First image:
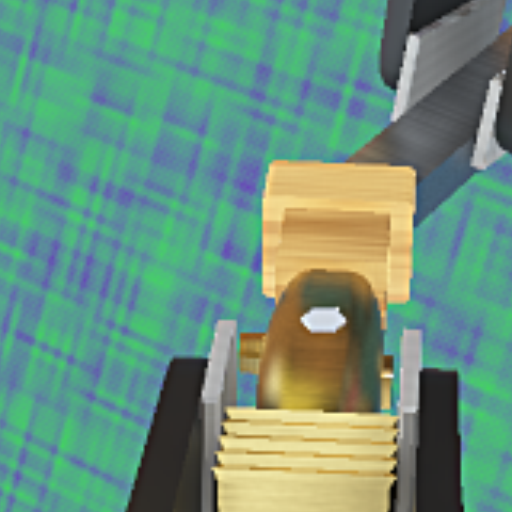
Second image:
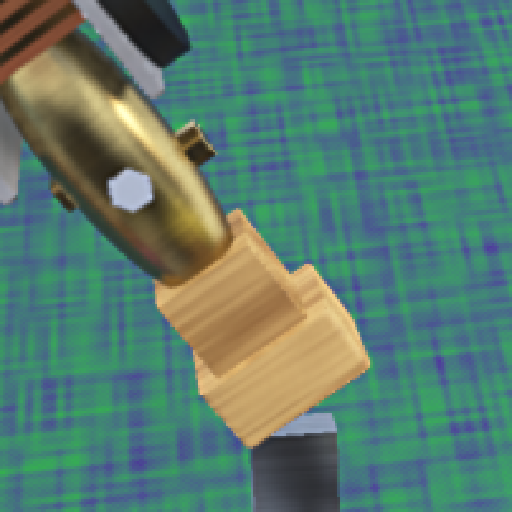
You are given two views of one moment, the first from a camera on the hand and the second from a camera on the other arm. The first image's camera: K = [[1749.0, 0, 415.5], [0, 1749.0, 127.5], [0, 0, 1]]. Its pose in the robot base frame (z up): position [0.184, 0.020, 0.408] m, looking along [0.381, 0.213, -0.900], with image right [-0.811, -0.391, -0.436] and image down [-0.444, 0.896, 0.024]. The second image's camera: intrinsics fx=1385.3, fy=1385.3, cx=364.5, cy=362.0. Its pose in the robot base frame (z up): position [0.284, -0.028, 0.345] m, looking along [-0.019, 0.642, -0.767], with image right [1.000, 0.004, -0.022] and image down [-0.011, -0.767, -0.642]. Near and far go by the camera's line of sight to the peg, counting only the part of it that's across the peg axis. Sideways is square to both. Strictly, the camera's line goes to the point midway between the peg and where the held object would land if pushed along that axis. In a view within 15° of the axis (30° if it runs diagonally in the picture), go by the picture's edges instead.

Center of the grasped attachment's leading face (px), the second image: (301, 382)
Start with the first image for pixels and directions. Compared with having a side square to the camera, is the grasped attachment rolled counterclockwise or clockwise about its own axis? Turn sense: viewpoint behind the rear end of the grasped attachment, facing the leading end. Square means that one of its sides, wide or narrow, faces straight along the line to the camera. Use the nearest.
Counterclockwise
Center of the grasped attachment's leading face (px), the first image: (341, 211)
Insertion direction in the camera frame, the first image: [0.57, -0.47, 0.67]
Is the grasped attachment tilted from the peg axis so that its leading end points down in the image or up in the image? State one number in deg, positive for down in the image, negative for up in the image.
-20
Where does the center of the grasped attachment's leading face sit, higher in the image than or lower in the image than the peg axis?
Higher
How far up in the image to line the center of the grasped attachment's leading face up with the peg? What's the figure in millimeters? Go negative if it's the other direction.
-1.5
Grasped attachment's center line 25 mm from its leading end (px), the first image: (328, 317)
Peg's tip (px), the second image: (292, 424)
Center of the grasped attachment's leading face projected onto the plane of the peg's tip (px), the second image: (303, 426)
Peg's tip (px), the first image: (377, 196)
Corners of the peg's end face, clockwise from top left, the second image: (248, 418), (331, 412), (337, 431), (251, 437)
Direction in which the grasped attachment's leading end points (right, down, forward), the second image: [0.54, 0.69, 0.48]
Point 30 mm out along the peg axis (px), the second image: (283, 193)
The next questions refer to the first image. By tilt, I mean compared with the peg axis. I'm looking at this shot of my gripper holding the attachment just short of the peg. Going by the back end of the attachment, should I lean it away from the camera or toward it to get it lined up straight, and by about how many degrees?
Away from the camera, 29°
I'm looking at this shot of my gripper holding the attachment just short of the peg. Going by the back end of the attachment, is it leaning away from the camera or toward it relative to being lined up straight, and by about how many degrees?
Toward the camera, 29°
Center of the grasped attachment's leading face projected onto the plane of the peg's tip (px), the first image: (368, 188)
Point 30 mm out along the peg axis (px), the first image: (229, 322)
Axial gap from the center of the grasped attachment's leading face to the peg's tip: 6.0 mm
